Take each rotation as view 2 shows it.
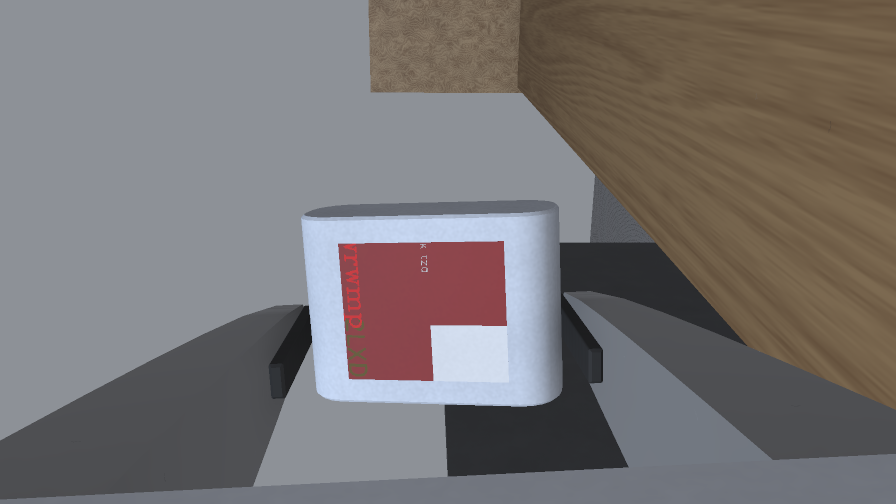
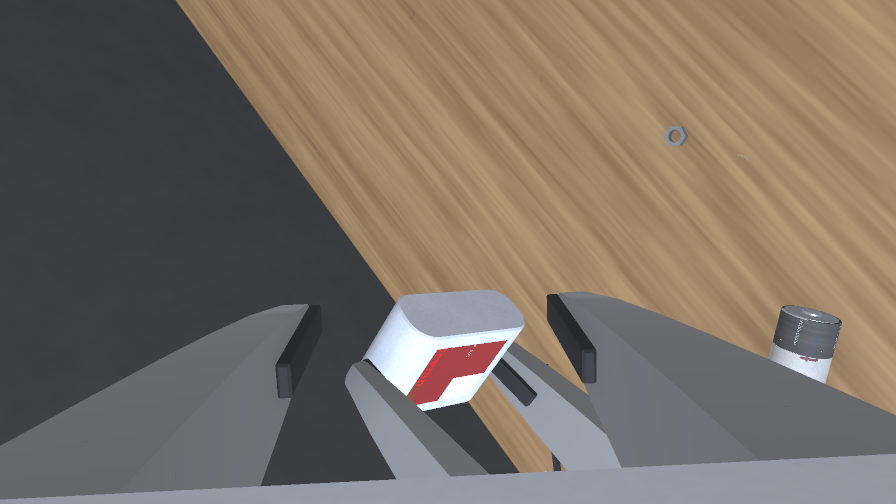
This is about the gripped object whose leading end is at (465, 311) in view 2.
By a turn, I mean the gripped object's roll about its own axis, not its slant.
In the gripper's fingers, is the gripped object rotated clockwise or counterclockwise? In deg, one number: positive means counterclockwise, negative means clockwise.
-12

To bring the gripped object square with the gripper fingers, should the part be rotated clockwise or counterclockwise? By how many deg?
counterclockwise, 12°

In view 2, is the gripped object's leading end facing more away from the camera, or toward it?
toward
